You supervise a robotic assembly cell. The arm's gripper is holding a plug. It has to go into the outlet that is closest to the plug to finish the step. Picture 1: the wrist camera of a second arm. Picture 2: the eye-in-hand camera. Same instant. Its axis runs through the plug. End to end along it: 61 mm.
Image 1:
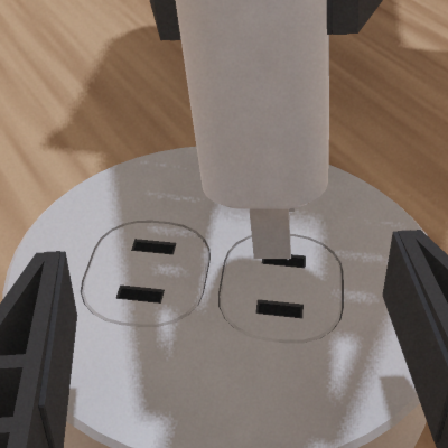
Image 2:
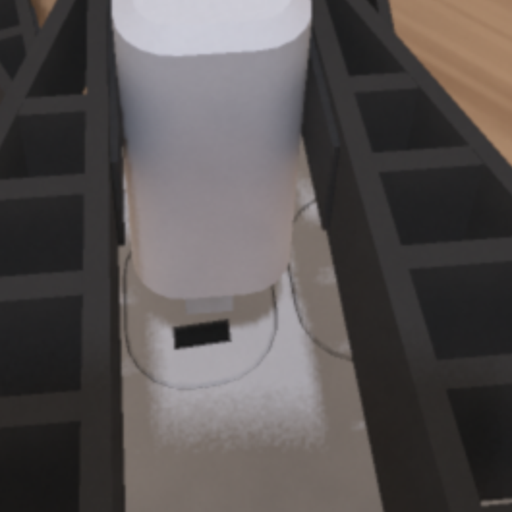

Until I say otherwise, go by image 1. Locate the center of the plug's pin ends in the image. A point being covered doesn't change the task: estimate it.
(275, 233)

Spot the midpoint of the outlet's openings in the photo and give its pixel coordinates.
(281, 283)

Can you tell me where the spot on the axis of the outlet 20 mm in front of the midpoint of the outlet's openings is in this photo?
(290, 198)

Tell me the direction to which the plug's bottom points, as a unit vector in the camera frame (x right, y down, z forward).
[0.10, 0.79, 0.61]

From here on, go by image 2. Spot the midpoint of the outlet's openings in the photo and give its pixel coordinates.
(198, 293)

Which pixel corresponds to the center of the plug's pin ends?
(204, 266)

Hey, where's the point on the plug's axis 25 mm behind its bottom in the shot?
(204, 153)

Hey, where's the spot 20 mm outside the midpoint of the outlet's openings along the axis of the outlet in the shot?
(179, 214)

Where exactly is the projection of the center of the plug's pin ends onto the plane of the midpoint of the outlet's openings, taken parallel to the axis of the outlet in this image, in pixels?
(213, 305)

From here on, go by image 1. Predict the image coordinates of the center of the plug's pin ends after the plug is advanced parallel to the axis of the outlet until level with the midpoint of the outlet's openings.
(271, 273)

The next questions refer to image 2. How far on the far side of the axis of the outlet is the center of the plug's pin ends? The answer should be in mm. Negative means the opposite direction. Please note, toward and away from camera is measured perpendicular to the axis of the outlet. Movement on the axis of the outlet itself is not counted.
-2.4

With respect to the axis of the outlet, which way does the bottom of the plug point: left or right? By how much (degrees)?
7° left

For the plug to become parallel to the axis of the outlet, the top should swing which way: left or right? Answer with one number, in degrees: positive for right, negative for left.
-7
